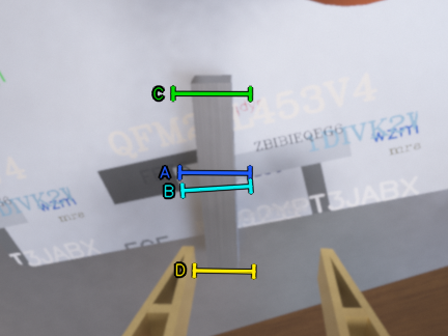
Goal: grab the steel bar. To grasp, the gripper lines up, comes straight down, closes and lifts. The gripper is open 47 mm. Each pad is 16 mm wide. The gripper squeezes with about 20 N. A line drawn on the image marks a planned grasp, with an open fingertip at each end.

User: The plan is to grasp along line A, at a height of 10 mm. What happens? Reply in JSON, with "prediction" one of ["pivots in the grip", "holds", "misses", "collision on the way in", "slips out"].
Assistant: {"prediction": "holds"}
